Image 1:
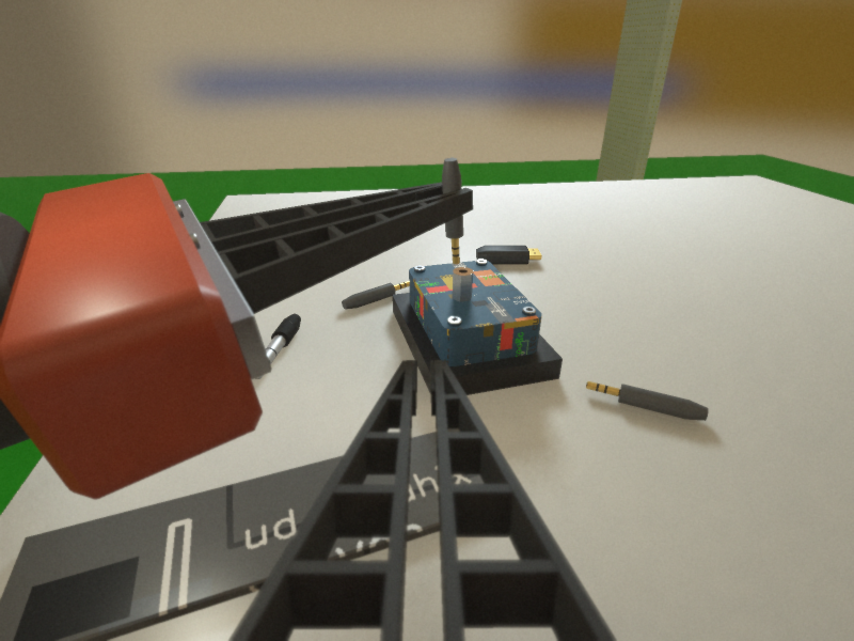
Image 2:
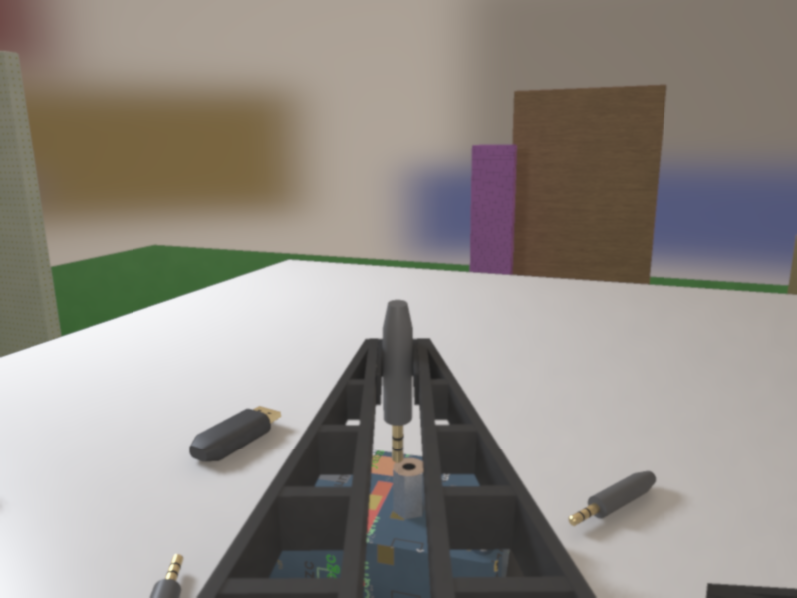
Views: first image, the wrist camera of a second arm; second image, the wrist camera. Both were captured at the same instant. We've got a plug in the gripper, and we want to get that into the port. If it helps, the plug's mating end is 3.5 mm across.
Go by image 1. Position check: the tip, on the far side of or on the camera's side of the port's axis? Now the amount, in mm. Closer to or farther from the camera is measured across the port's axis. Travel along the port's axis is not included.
Far side, 1.6 mm
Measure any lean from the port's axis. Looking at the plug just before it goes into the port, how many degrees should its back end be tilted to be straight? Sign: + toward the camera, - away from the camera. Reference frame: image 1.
-4°
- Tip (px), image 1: (456, 263)
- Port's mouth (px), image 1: (463, 271)
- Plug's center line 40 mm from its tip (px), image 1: (451, 177)
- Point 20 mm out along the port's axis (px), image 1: (465, 229)
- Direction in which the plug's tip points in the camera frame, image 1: [0.08, 0.84, 0.54]
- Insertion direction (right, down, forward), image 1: [-0.01, 0.88, 0.48]
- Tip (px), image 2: (397, 460)
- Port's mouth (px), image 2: (409, 467)
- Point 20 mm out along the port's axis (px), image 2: (408, 402)
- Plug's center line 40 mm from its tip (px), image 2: (397, 329)
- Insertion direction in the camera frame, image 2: [0.01, 0.97, 0.23]
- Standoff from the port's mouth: 3.1 mm
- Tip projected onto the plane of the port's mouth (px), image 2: (397, 470)
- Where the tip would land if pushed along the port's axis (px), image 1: (456, 269)
